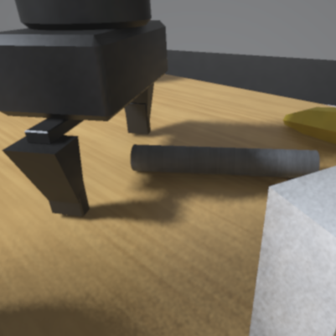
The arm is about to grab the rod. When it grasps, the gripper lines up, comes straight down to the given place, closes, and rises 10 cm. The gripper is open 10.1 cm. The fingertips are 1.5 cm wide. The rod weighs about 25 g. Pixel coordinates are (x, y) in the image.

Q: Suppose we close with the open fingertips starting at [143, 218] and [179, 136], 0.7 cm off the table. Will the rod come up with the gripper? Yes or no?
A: Yes
